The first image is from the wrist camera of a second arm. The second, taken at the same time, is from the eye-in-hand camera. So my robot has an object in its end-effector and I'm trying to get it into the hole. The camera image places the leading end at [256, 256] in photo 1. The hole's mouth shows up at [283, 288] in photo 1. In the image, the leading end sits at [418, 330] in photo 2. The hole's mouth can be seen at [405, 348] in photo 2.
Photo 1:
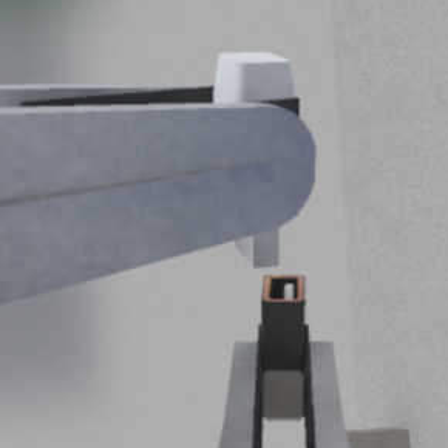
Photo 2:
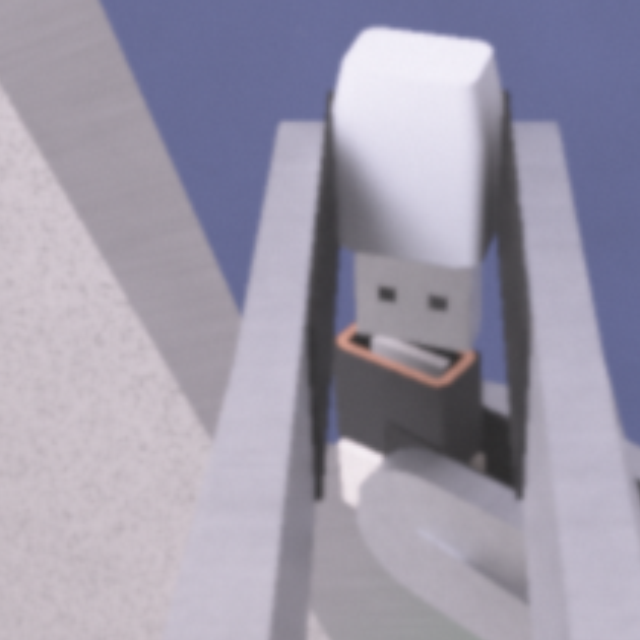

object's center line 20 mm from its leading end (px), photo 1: [254, 136]
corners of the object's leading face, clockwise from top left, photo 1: [234, 246], [258, 244], [279, 266], [253, 269]
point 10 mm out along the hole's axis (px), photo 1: [283, 233]
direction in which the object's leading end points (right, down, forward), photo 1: [-0.02, 0.88, 0.48]
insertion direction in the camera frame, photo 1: [-0.01, 0.90, 0.44]
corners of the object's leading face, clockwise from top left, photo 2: [369, 308], [481, 327], [469, 354], [355, 333]
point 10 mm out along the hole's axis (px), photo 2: [400, 272]
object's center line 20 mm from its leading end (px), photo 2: [418, 164]
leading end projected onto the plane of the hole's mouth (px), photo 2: [421, 388]
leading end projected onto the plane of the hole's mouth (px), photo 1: [256, 297]

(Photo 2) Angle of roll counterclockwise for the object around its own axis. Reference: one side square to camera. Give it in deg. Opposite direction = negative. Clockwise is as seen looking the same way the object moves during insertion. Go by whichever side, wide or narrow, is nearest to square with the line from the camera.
-16

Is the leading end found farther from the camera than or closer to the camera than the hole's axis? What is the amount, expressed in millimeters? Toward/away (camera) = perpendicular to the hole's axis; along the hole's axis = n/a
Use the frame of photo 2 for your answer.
7.1 mm closer

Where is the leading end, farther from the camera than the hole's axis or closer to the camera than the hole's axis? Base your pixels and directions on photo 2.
closer

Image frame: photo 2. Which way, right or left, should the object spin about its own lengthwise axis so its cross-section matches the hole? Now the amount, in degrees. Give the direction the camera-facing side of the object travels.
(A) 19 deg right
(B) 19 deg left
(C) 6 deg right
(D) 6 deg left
B

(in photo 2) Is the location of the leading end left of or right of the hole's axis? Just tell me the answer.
right

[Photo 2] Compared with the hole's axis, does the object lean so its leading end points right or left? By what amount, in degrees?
2 deg left

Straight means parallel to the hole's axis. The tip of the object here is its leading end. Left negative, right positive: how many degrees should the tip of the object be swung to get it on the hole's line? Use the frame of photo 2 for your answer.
2°

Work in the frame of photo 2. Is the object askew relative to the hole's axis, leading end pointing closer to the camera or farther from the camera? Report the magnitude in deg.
1 deg farther

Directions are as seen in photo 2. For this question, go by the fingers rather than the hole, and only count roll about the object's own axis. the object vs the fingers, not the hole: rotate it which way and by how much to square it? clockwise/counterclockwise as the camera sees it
counterclockwise, 16°

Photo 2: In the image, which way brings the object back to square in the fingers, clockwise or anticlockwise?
anticlockwise

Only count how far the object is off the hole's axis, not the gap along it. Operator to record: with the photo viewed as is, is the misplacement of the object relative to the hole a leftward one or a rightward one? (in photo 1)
Leftward
